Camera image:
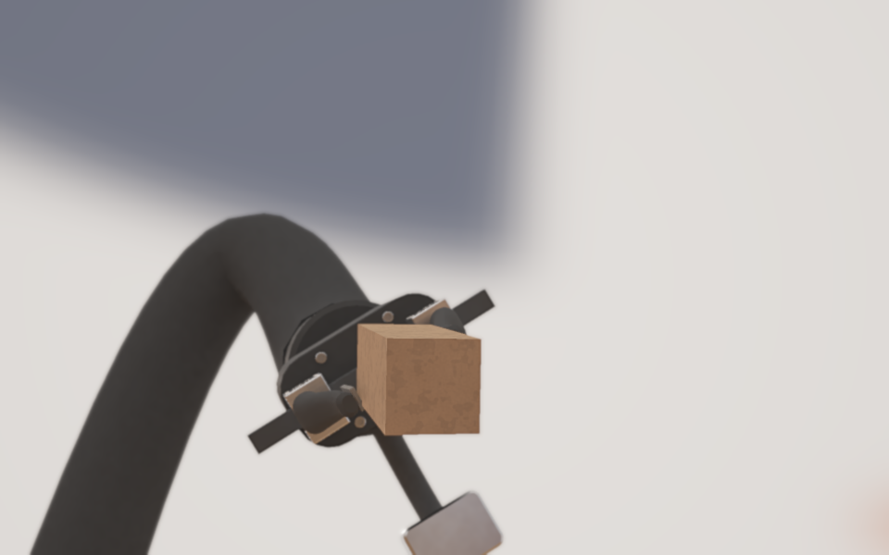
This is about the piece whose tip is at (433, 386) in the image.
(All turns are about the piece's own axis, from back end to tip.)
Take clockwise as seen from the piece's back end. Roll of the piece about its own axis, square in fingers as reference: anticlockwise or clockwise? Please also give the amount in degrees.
anticlockwise, 32°

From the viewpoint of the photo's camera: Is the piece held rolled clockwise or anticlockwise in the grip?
clockwise

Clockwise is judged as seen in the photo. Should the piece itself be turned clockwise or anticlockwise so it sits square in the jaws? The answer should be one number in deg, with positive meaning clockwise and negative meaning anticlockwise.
-32

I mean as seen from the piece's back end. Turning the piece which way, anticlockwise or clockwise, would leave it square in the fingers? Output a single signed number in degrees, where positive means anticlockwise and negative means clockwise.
-32
